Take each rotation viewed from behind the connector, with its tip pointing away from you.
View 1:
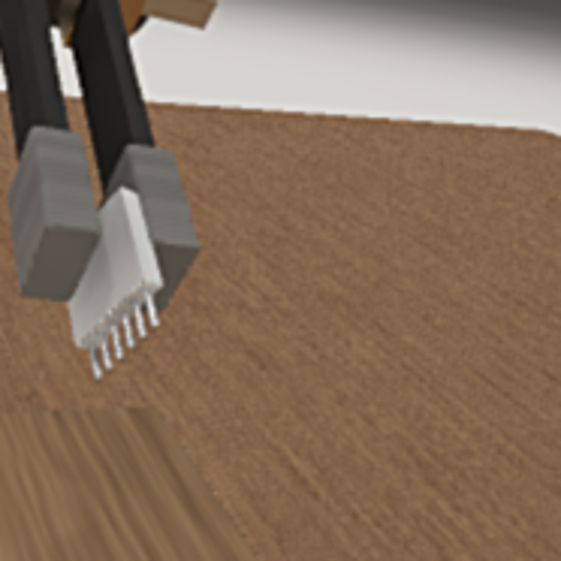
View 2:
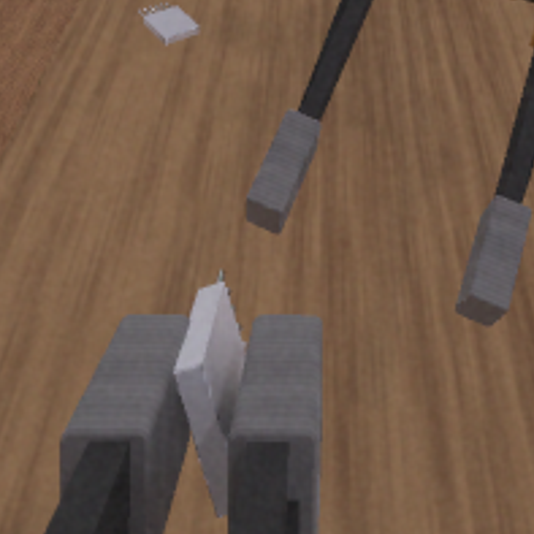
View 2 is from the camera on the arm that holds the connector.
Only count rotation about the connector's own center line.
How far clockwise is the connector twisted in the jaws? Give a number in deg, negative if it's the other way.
-17

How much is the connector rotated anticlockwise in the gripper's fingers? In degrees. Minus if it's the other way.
17
